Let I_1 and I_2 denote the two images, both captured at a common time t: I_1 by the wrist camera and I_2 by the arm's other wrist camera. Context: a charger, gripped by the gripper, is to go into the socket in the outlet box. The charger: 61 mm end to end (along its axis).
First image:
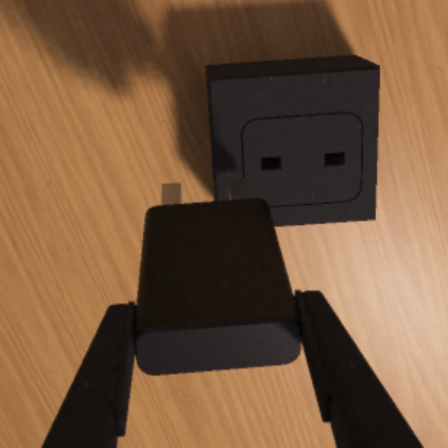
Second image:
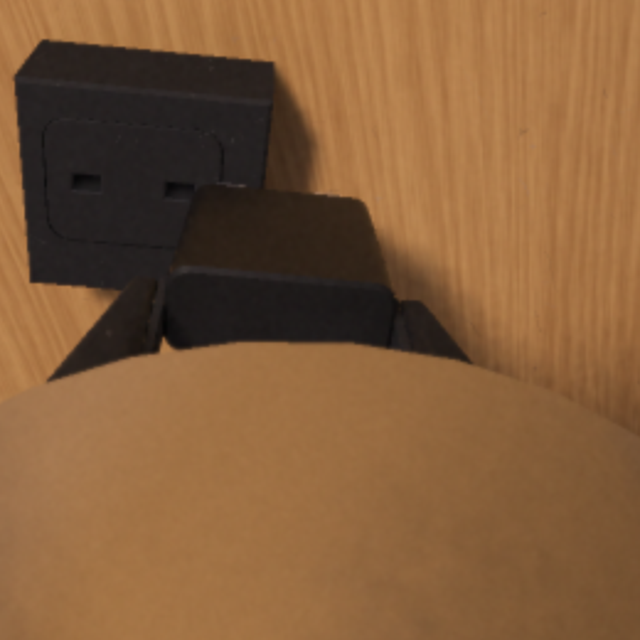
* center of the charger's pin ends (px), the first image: [204, 184]
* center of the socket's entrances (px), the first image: [302, 161]
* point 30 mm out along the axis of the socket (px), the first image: [326, 200]
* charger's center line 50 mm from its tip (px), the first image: [215, 307]
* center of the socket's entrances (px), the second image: [133, 188]
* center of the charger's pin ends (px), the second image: [278, 196]
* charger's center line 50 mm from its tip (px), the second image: [278, 290]
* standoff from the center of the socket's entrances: 4.7 mm
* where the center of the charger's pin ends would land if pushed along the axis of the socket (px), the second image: [278, 186]
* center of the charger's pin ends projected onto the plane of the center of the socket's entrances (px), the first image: [204, 178]

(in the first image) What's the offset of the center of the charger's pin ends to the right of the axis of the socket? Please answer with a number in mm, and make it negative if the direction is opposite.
-34.2

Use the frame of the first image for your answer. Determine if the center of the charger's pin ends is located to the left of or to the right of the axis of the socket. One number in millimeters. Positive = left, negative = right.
34.2

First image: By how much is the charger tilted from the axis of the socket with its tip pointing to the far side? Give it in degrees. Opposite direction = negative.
-11.1

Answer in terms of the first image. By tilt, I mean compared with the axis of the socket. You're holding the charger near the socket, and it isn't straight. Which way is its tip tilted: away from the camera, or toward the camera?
toward

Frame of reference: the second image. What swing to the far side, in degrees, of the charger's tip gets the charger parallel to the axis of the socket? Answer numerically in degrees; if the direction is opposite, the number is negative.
-11.1

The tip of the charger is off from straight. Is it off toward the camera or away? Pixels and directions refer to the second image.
away

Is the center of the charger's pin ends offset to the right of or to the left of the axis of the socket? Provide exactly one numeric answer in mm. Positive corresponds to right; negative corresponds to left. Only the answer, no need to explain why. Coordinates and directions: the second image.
33.8

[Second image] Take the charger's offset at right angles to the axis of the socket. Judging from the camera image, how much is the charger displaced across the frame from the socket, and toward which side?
33.8 mm toward the right
